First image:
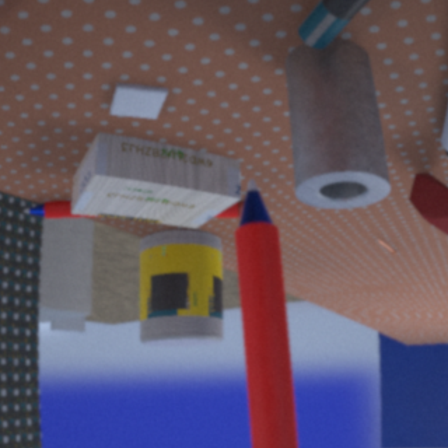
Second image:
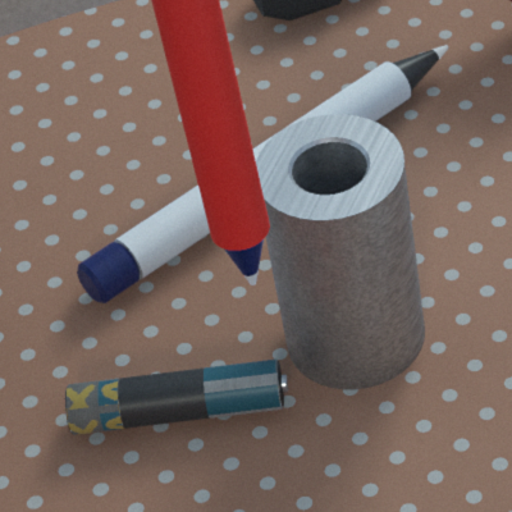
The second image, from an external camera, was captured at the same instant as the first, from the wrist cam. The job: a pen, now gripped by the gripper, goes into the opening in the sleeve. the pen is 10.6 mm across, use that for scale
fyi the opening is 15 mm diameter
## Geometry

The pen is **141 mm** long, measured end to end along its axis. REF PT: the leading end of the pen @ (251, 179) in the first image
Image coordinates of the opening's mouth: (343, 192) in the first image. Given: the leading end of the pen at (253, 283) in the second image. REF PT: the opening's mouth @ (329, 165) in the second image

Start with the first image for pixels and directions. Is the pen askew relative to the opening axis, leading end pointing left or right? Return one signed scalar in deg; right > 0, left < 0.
-3

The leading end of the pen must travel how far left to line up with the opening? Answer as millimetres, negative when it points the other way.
-24.9

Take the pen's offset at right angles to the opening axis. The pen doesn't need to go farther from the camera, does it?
Yes, it does.

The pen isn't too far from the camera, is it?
No, it isn't.
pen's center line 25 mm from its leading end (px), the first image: (260, 276)
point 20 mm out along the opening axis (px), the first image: (348, 252)
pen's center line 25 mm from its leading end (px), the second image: (229, 182)
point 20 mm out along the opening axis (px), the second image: (317, 91)
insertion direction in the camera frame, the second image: [0.06, 0.72, 0.69]
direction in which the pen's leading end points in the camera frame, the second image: [0.09, 0.75, 0.65]
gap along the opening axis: 8.6 mm
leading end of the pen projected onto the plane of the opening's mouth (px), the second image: (259, 314)
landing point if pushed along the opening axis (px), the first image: (250, 149)

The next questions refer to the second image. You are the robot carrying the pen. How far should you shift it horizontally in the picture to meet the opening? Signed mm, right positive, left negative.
+18.1 mm
